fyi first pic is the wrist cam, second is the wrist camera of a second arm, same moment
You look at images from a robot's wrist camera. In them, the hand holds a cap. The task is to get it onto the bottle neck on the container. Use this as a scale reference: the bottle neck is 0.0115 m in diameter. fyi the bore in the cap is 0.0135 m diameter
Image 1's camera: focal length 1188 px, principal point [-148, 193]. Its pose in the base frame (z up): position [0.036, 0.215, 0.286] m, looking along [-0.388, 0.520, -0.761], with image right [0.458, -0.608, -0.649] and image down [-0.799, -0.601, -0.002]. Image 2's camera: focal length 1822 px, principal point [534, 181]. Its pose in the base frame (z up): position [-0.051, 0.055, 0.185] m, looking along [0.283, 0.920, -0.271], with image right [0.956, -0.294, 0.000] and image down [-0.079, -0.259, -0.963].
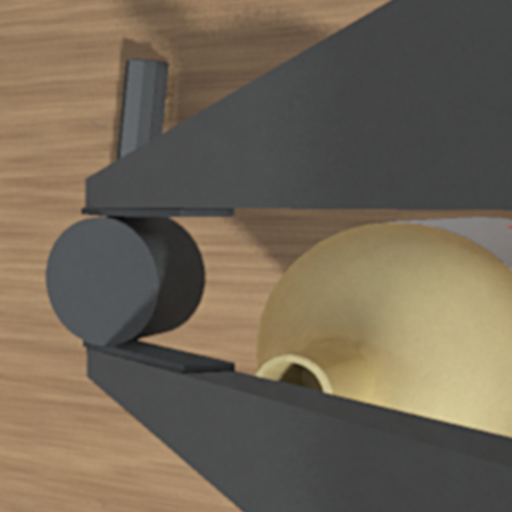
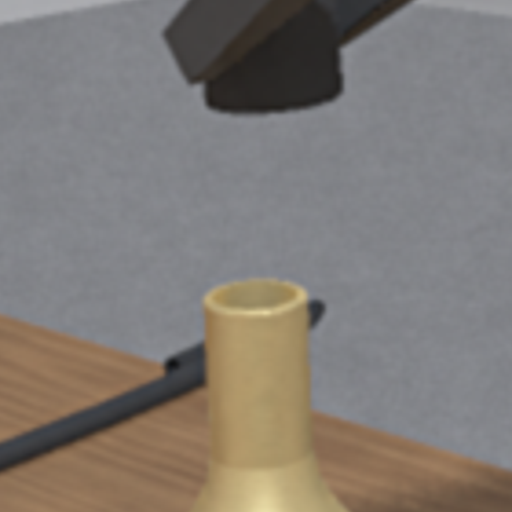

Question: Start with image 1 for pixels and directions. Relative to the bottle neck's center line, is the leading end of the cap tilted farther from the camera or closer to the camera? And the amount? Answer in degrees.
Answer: 3° closer

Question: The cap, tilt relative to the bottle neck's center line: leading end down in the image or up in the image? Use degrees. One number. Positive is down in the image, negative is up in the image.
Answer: -1

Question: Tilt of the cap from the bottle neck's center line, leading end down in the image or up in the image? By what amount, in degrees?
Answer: 1° up

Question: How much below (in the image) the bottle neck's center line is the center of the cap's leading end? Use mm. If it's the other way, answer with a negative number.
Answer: -20.5

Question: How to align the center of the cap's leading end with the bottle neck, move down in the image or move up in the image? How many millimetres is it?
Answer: 20.5 mm down

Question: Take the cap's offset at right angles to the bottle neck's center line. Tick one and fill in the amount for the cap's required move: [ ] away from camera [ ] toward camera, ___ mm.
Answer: Toward camera, 7.6 mm

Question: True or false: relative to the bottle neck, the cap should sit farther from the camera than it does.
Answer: False
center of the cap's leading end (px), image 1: [150, 273]
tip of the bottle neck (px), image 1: [290, 394]
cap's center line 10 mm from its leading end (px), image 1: [111, 279]
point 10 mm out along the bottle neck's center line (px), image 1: [263, 404]
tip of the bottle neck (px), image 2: [255, 295]
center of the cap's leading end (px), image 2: [274, 98]
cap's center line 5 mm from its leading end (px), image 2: [270, 58]
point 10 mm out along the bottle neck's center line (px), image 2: [251, 209]
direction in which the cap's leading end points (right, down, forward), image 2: [0.06, 0.96, 0.27]
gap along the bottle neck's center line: 17.5 mm
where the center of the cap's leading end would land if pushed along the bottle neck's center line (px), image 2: [280, 237]
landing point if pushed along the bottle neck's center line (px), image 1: [203, 267]

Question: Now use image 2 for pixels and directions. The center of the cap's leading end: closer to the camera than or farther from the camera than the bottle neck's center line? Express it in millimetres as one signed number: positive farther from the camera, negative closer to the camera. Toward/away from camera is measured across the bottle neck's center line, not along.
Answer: 21.6

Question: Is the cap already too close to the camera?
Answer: No
